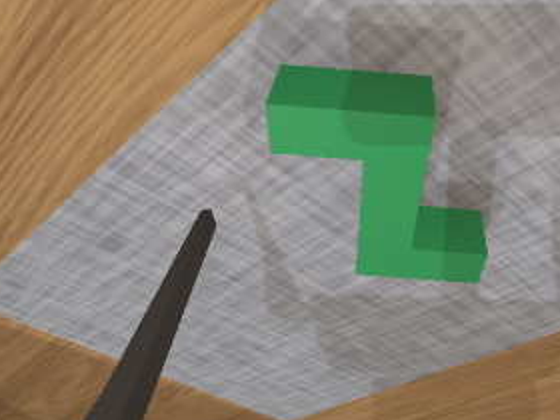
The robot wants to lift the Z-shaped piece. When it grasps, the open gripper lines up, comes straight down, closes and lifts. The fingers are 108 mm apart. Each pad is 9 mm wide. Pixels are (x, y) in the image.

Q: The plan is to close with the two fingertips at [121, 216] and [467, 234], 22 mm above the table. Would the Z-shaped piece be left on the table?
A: Yes.
